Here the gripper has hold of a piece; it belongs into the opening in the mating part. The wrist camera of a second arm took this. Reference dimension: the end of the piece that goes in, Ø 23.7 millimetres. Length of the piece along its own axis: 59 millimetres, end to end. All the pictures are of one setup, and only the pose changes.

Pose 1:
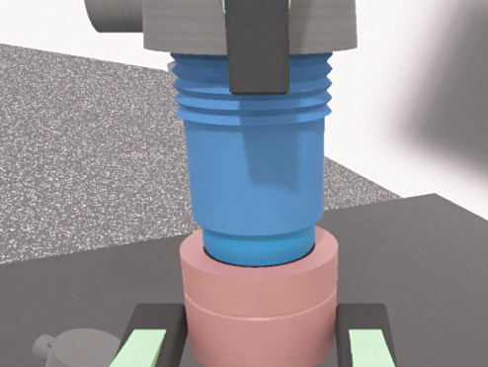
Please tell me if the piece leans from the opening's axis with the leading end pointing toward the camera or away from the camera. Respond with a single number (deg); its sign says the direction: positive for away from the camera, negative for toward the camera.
0
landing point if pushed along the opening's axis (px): (259, 244)
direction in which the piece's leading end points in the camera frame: [0.00, 0.89, 0.46]

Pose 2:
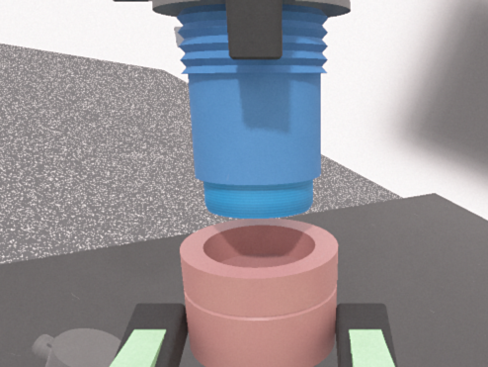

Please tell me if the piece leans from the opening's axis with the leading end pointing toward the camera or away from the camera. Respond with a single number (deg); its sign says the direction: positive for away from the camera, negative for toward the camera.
-7
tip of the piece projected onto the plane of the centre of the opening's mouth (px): (260, 231)
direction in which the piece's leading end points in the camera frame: [0.00, 0.94, 0.35]

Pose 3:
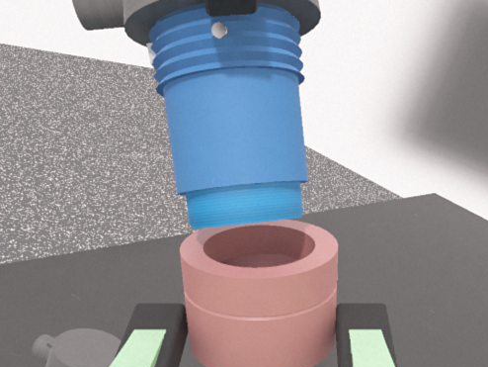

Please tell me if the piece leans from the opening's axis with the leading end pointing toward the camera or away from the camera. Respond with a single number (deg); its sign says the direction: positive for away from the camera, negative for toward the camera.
-20
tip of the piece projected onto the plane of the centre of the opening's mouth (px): (248, 246)
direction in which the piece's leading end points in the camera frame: [0.10, 0.98, 0.14]

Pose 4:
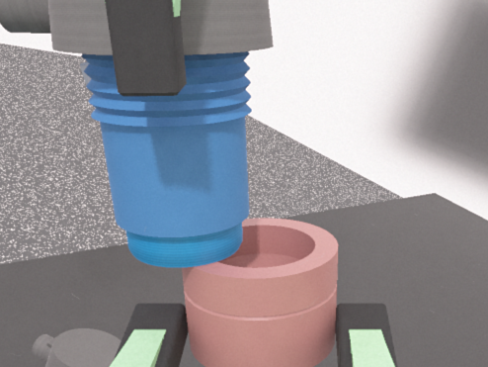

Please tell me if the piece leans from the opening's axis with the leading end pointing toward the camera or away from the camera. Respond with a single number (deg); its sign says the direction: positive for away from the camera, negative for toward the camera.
0
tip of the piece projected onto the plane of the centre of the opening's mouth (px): (187, 246)
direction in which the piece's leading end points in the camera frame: [0.00, 0.89, 0.46]

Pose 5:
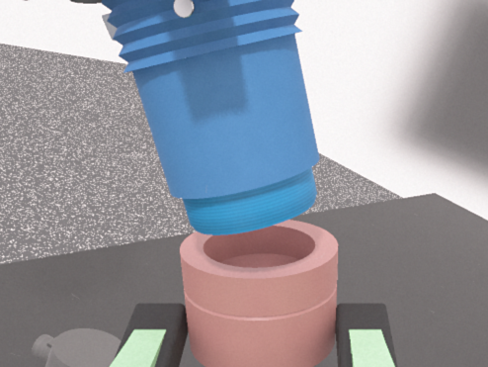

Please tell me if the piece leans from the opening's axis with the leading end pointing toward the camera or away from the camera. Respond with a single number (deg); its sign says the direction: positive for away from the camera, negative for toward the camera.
-4
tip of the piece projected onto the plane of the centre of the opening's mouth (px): (257, 271)
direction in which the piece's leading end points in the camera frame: [0.21, 0.89, 0.41]

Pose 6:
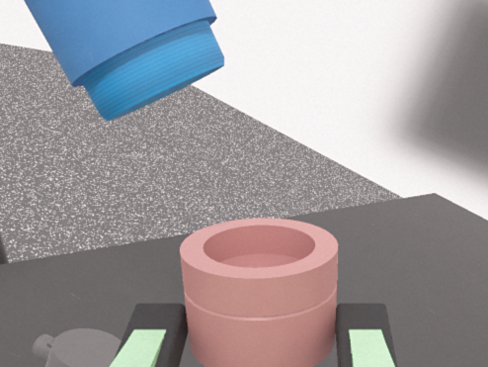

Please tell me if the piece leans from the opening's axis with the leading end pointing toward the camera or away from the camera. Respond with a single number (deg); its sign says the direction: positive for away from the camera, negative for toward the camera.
-9
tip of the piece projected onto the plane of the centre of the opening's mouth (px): (184, 261)
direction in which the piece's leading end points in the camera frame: [0.41, 0.84, 0.35]

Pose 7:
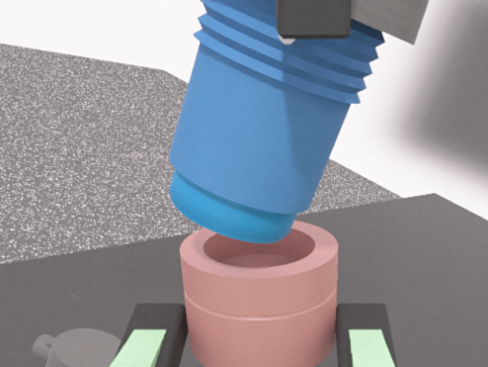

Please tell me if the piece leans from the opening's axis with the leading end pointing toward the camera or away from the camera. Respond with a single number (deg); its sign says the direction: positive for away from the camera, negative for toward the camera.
+3
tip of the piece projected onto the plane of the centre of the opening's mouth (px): (233, 264)
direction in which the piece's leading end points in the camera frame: [-0.36, 0.83, 0.43]

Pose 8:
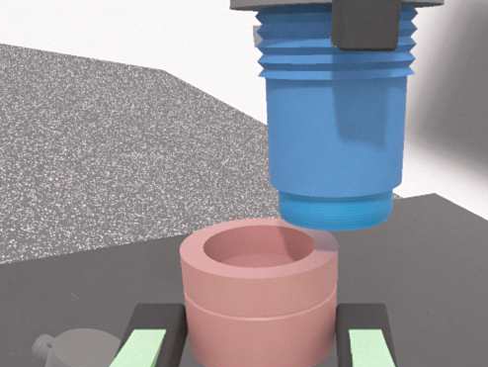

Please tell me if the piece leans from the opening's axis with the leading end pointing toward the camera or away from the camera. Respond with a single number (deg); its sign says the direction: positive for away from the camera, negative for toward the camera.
-3
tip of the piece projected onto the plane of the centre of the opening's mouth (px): (334, 242)
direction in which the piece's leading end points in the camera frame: [0.02, 0.91, 0.41]
